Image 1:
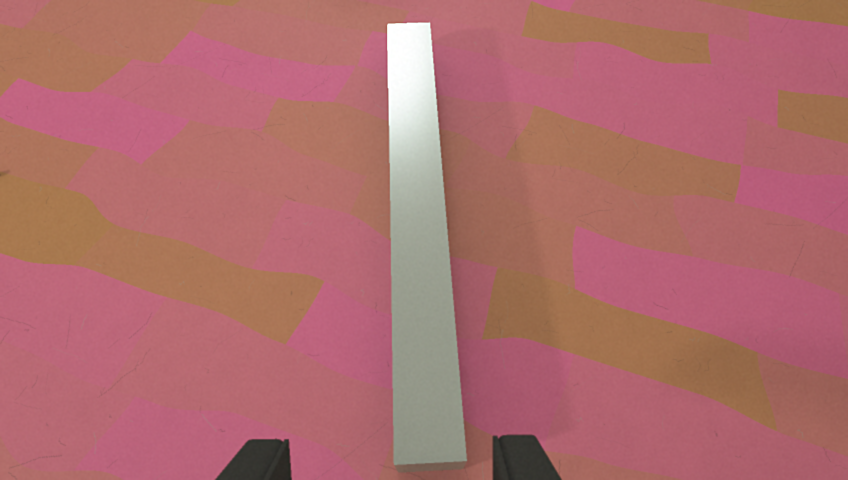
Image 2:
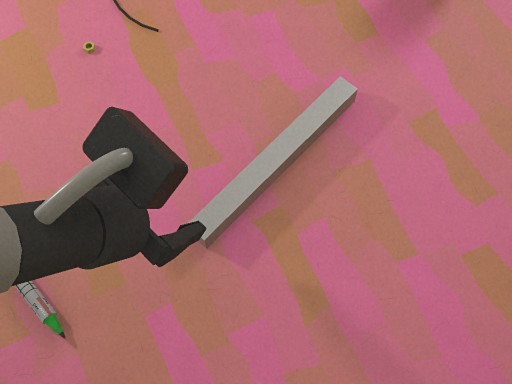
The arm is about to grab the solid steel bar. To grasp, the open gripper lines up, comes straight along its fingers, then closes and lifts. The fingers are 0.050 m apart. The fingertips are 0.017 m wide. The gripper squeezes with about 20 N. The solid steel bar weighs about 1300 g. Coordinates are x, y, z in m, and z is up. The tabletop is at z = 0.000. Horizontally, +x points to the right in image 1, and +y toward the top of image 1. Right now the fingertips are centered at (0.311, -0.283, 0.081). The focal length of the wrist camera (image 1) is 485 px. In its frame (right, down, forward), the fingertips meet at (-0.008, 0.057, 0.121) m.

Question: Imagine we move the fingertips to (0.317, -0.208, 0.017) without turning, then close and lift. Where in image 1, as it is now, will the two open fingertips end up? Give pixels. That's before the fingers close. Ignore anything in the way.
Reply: (363, 299) and (476, 297)

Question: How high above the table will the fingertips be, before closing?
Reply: 0.017 m

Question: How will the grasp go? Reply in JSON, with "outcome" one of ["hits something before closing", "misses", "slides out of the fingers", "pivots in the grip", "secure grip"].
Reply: {"outcome": "pivots in the grip"}
